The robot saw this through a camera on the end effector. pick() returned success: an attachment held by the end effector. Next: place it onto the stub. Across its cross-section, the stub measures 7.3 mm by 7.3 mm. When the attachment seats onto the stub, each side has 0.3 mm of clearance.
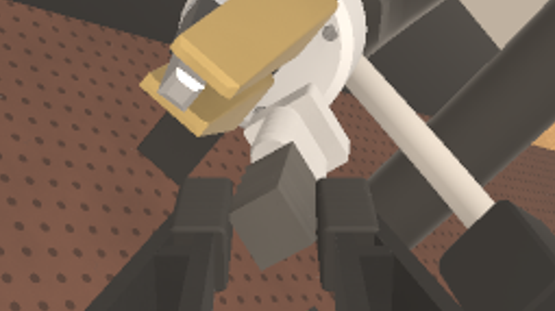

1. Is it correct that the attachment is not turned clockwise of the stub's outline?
No
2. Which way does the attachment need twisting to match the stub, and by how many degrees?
Counterclockwise, 19°
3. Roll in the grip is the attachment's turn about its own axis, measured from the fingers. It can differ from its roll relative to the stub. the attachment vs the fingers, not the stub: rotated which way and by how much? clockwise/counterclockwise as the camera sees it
counterclockwise, 32°
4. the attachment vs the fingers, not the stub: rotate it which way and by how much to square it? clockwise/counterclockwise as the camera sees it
clockwise, 32°
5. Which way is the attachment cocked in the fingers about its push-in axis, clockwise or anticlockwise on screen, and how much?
anticlockwise, 32°
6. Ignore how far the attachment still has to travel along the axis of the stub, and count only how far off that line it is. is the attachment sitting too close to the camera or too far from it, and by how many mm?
too far from the camera, 5.0 mm
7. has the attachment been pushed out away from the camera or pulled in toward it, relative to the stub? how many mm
pushed out away from the camera, 5.0 mm
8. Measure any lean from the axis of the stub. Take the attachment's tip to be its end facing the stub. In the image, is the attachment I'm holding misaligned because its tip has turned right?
Yes
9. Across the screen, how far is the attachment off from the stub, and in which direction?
26.4 mm to the right
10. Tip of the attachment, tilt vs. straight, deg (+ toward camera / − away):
-4°
